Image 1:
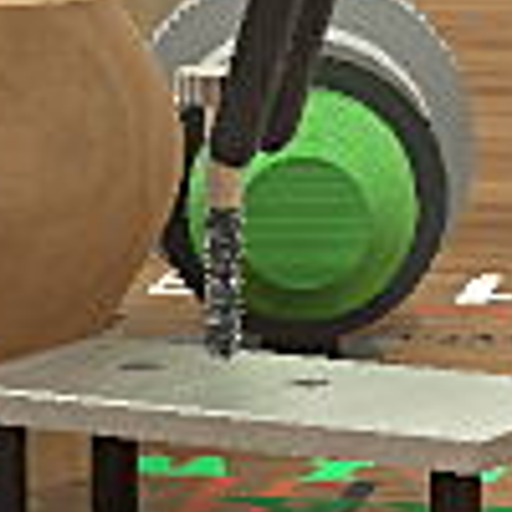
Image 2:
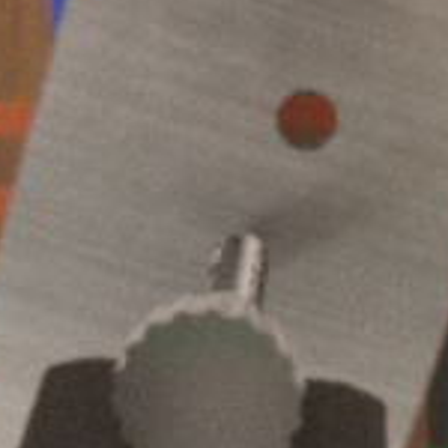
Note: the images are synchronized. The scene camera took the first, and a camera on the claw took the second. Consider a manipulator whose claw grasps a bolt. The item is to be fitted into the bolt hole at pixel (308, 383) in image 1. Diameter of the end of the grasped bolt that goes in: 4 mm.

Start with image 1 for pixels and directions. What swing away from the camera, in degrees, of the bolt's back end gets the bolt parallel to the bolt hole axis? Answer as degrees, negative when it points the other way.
0

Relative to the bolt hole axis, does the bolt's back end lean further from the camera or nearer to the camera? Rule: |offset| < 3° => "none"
none

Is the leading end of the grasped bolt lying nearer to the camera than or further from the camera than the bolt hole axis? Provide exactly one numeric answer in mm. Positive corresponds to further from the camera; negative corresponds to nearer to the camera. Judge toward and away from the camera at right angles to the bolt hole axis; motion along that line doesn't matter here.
3.0

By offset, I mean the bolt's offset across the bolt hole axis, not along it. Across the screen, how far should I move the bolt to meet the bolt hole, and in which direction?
8.7 mm to the right
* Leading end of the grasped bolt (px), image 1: (222, 357)
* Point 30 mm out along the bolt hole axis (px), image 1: (308, 93)
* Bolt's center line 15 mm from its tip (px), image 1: (223, 214)
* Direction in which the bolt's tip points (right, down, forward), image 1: [0.00, 0.99, 0.12]
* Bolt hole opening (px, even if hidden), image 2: (228, 374)
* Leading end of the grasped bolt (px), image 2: (241, 259)
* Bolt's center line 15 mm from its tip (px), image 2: (226, 318)
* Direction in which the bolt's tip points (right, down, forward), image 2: [-0.04, -0.12, 0.99]
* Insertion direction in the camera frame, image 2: [-0.05, -0.11, 0.99]
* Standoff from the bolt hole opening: 2.1 mm
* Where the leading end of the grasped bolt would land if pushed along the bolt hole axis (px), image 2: (242, 253)
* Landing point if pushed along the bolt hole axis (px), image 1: (222, 377)
